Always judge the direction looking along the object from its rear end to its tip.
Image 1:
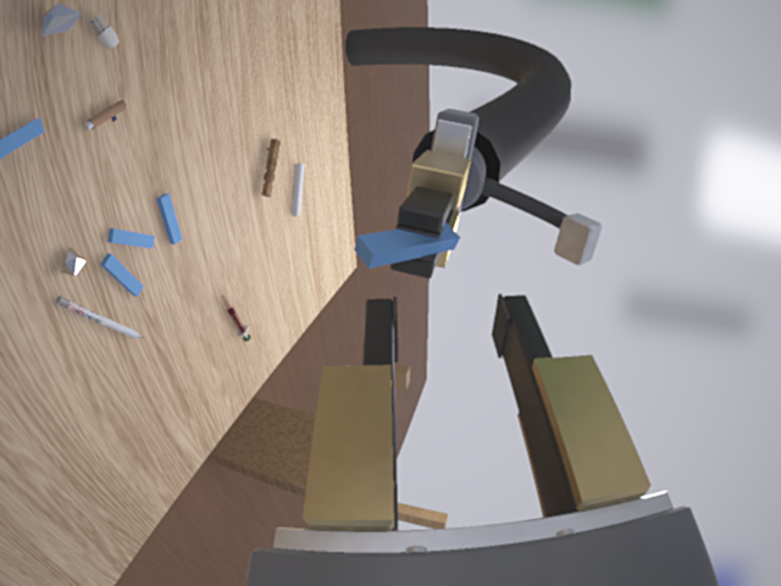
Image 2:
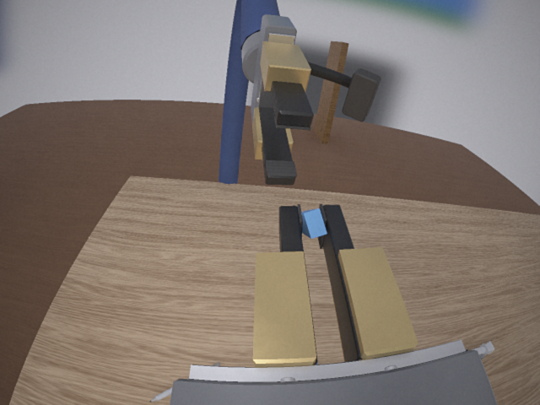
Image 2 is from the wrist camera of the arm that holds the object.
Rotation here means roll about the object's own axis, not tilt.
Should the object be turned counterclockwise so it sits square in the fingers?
no
